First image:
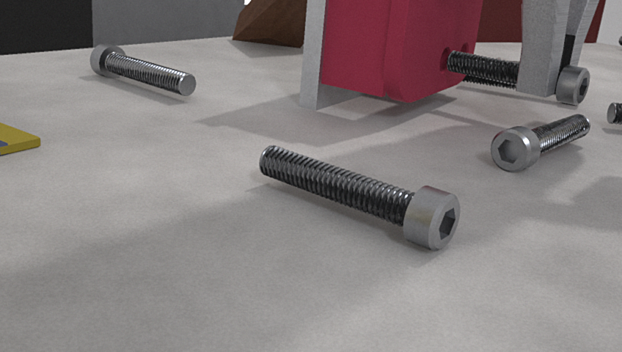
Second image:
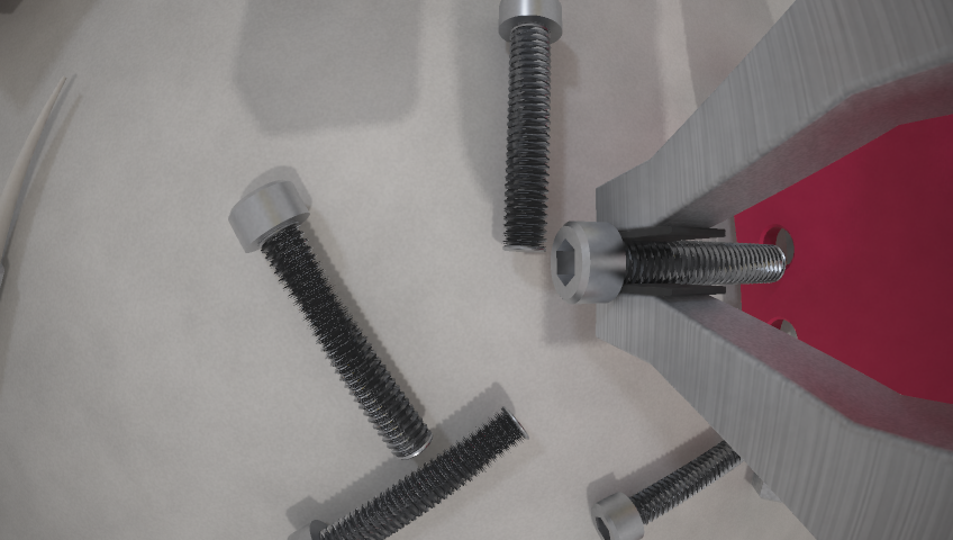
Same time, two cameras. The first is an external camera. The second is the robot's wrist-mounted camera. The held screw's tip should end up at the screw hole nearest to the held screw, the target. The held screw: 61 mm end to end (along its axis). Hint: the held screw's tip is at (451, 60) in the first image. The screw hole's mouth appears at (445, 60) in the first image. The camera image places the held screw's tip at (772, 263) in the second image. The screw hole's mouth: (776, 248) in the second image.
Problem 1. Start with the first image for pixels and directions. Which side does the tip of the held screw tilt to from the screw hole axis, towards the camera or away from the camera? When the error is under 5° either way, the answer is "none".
Away
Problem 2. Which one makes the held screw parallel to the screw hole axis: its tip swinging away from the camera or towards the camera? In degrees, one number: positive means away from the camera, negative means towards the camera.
-7
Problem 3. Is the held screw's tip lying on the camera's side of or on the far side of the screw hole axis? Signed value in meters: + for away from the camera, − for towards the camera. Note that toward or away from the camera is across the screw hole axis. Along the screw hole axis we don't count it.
0.0038
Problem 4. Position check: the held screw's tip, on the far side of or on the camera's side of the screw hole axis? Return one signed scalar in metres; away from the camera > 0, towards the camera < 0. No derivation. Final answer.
0.0038
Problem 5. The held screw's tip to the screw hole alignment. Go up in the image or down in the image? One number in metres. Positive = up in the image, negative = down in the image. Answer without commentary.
-0.0003
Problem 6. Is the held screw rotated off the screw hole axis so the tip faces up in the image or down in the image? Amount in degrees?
1° up
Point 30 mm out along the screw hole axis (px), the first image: (508, 72)
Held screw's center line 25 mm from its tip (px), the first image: (501, 70)
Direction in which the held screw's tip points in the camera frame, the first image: [-0.76, -0.28, 0.58]
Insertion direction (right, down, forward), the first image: [-0.84, -0.25, 0.48]
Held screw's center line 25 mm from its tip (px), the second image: (707, 263)
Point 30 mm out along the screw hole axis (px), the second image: (697, 262)
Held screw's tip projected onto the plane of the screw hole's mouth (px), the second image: (776, 262)
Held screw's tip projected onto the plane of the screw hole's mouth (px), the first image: (448, 60)
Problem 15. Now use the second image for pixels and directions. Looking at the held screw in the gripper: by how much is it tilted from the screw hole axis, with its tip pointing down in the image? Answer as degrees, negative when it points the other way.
7
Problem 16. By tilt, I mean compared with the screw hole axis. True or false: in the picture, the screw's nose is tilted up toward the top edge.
False
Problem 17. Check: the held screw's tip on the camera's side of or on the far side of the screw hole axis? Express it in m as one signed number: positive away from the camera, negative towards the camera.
0.0009
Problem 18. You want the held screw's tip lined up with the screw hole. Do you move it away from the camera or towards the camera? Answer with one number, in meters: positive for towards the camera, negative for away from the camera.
0.0009
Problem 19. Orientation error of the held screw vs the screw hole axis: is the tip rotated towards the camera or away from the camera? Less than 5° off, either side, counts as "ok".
ok
